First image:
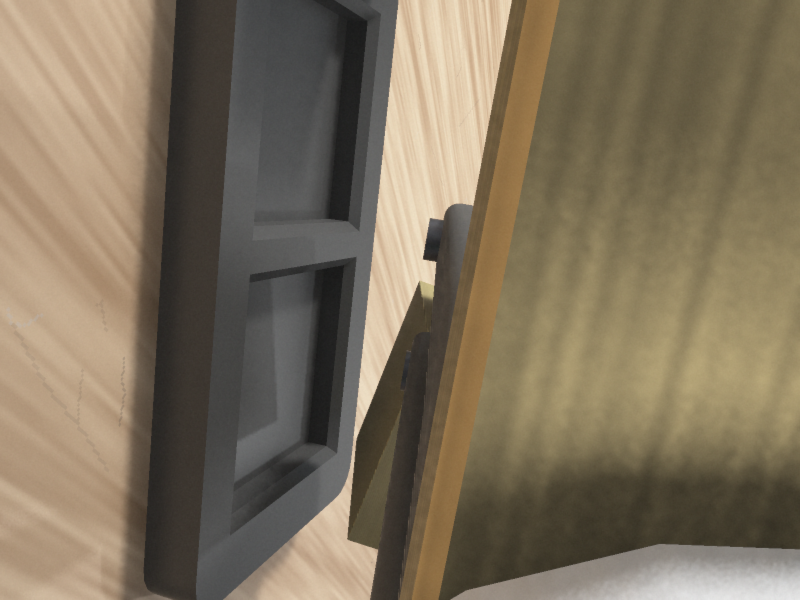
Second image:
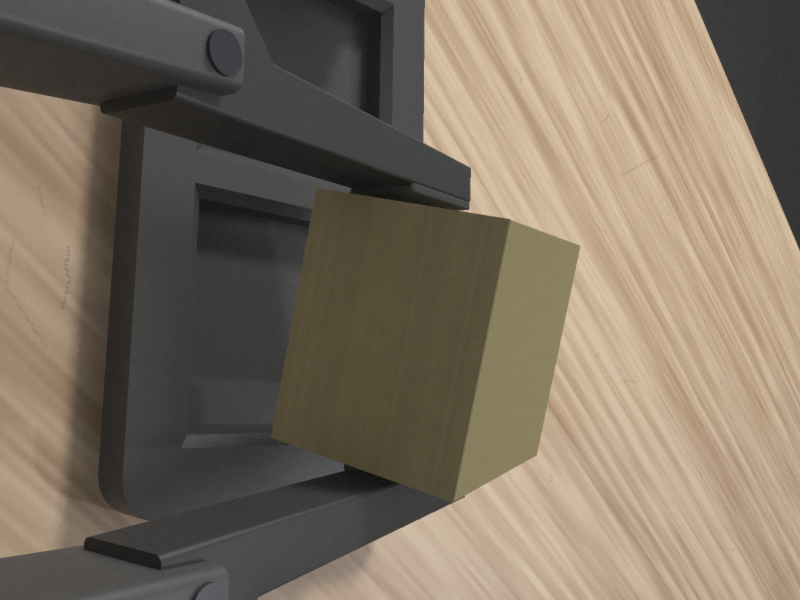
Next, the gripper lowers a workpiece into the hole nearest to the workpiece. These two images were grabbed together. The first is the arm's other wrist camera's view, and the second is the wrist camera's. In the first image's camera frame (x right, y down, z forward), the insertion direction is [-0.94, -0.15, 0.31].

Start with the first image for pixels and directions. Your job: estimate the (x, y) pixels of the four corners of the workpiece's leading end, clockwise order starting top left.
x=419, y=280, x=429, y=339, x=346, y=539, x=356, y=438

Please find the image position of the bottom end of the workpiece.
x=386, y=397

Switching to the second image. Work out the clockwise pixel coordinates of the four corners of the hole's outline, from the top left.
x=204, y=195, x=383, y=234, x=379, y=432, x=192, y=436

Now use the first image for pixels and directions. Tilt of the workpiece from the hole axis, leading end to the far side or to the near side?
near side

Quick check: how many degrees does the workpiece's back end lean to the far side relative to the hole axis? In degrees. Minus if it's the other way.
25.3

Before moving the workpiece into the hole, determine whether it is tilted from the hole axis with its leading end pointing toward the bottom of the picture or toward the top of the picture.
up

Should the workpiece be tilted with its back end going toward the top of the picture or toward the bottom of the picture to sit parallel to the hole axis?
up

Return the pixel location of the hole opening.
x=301, y=379

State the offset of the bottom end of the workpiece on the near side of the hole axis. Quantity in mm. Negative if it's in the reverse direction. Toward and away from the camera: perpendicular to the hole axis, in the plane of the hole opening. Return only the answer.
0.5

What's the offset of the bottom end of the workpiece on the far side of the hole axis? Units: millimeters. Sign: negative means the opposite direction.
-0.5

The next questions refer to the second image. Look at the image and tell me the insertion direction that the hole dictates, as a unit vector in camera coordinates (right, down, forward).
[-0.67, 0.09, 0.73]

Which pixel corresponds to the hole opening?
x=299, y=323

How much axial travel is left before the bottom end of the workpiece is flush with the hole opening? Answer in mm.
18.2 mm

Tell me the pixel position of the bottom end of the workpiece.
x=357, y=314

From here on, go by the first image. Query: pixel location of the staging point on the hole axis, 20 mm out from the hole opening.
x=396, y=399

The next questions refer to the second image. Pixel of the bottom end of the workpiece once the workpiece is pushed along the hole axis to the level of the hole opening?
x=296, y=322

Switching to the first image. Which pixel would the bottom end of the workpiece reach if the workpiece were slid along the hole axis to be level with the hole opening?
x=299, y=379

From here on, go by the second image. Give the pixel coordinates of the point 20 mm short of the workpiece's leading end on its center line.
x=461, y=340

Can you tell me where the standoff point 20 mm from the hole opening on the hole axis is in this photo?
x=365, y=315

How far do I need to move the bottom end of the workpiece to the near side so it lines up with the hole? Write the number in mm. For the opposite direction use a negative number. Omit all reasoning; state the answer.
-0.5
